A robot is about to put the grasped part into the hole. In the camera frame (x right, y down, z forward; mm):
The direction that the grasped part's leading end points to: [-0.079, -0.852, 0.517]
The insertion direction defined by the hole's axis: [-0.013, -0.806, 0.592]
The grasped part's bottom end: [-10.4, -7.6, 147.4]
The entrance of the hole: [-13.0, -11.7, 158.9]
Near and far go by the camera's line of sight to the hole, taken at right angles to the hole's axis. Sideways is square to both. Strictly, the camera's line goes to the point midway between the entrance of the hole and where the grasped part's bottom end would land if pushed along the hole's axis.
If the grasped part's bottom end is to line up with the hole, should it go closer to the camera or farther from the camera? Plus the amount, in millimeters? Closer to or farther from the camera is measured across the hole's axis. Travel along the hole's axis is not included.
farther, 7.0 mm

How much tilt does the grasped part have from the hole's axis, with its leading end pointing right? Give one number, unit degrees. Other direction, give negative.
-4

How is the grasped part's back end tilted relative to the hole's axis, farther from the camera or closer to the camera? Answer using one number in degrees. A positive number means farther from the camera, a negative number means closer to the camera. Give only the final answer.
5

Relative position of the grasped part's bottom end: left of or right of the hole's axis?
right
